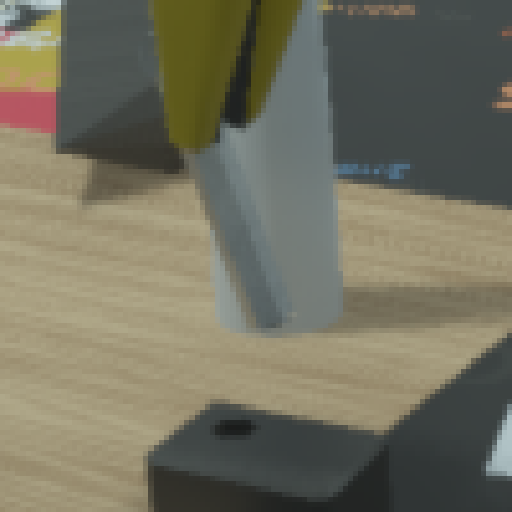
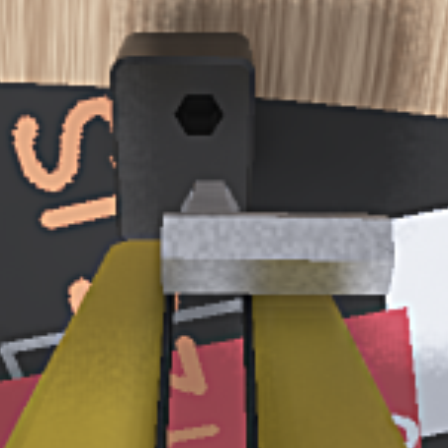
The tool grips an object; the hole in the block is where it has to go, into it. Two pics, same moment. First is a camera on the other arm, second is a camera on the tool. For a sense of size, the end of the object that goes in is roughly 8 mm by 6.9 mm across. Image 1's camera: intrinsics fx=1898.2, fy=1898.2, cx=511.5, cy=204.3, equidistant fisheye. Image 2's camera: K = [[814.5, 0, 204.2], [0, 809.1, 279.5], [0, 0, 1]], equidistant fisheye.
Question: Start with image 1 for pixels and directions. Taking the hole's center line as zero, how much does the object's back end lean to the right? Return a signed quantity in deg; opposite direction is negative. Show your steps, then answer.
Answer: Tip at [272, 323]
20 mm back along its center line: [229, 207]
If it were straight, that would be at [265, 205]
The difference has a component of 36.1 px to the left
At about 6.34 px/mm, that's 36.1 / 6.34 = 5.7 mm
Its back end leans asin(5.7 / 20) = 17° that way, so its tip points to the right
Answer: -17

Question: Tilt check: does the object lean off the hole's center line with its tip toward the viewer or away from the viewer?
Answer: Toward

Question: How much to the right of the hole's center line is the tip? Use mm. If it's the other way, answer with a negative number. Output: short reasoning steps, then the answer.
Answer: Tip at [272, 323], hole at [234, 428]
Gap along the axis ≈ 19.4 mm
Pushed straight in, it lands at [279, 431]
Its miss has a component of 45.0 px to the right
Scale that way ≈ 6.06 px/mm
Offset = 45.0 / 6.06 = 7.4 mm
Answer: 7.4

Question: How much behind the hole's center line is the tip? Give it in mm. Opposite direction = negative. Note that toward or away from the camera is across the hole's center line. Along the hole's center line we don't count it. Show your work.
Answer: Image 1: tip at [272, 323], hole at [234, 428]
Image 2: tip at [210, 204], hole at [199, 114]
Let g be the gap along the axis, d the offset away from image 1's camera, and s the offset to the right in image 1
s ≈ 7.4 mm
In image 1 it looks 16.4 mm out along the axis: 0.9 g + 0.44 d - 0.01 s = 16.4
In image 2 it looks 2.3 mm across the axis (right is positive): 0.83 d + 0.56 s = 2.3
Solving: g = 19.4 mm, d = -2.2 mm
Answer: -2.2

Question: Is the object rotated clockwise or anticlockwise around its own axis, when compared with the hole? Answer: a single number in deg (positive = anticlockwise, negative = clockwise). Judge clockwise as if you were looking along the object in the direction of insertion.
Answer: 0
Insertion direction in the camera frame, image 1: [0.01, 0.94, 0.34]
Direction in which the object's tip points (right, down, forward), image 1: [0.32, 0.93, 0.20]
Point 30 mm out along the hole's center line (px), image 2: [195, 186]
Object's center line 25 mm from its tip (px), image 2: [209, 224]
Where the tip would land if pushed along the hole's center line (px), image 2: [210, 156]

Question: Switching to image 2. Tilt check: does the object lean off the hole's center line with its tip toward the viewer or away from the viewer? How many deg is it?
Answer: 19° away
